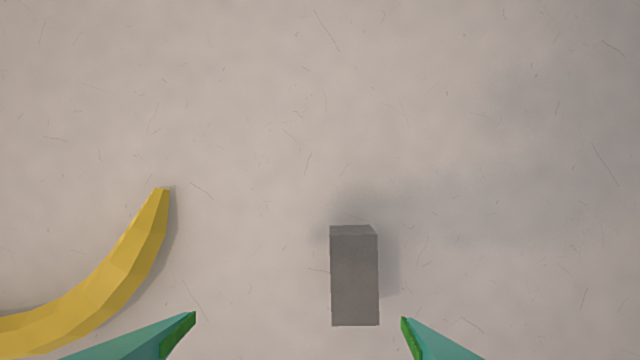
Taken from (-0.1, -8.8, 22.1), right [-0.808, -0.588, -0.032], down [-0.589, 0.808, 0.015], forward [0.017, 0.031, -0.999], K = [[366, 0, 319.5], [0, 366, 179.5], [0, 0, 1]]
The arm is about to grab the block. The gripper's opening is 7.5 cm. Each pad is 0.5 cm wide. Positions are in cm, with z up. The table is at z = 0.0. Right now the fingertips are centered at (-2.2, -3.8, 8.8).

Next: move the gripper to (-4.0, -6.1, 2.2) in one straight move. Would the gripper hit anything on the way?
No

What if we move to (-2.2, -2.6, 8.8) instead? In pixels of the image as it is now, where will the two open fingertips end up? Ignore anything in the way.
(177, 342) and (381, 348)

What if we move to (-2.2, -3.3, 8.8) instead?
(189, 326) and (393, 332)
